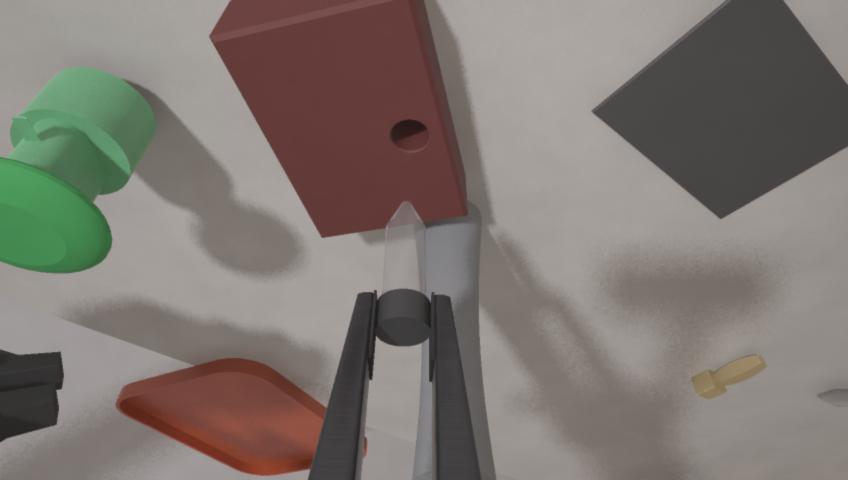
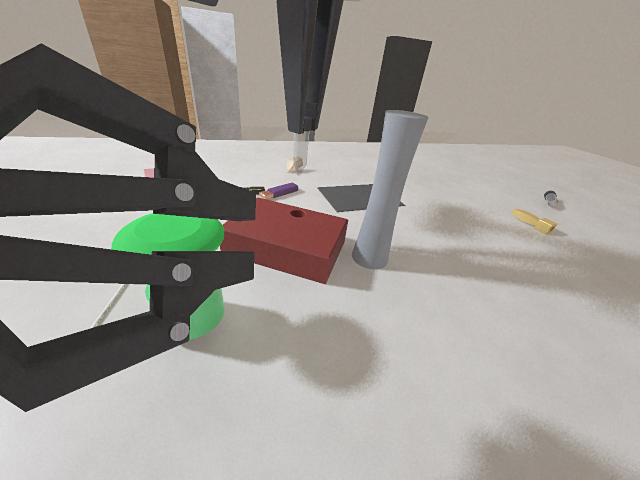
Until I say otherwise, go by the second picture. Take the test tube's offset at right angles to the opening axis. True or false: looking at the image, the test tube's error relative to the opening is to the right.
False
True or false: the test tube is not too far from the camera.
False
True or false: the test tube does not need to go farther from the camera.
True
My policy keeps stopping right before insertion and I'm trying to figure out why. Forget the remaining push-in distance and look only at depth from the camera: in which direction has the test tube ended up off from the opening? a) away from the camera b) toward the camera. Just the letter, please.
a
